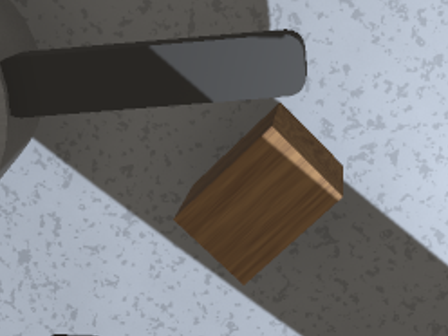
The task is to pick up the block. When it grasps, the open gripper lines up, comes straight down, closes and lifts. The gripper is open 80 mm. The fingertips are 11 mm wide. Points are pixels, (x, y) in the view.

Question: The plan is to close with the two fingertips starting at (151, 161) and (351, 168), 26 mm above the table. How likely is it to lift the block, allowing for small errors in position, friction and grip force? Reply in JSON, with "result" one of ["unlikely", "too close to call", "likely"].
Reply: {"result": "too close to call"}
